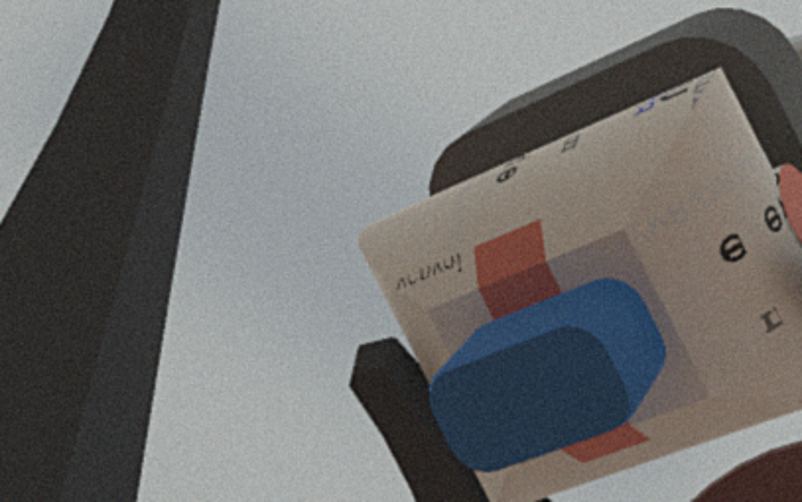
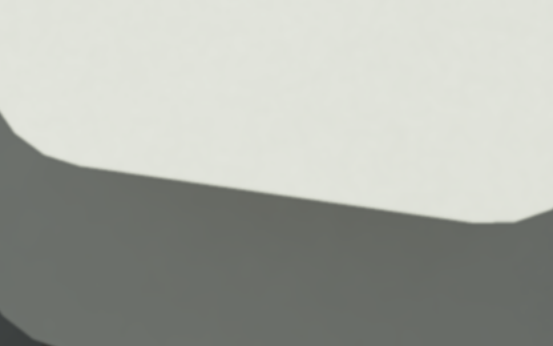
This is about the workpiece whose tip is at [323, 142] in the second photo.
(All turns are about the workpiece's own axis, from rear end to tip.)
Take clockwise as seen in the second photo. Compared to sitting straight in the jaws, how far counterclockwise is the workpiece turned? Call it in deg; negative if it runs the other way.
-9
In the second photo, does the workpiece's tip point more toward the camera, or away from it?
Away
